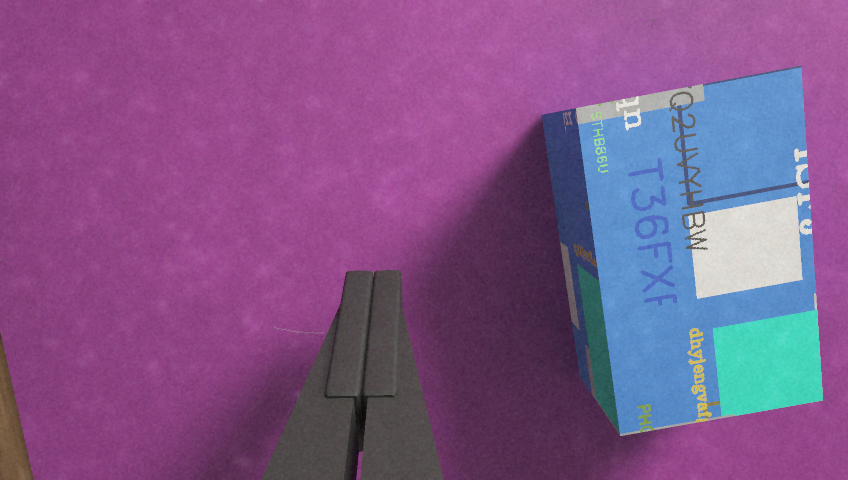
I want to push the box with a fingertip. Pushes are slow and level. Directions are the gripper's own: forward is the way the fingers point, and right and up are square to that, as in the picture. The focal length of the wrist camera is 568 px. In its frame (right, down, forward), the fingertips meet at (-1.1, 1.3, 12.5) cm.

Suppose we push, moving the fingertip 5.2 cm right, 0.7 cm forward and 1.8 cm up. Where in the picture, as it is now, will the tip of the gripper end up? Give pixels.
(615, 207)

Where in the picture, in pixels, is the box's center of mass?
(671, 247)

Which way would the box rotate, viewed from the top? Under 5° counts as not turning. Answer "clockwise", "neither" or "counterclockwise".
clockwise

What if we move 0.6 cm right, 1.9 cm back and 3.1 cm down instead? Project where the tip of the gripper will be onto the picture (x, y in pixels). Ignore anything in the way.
(403, 459)
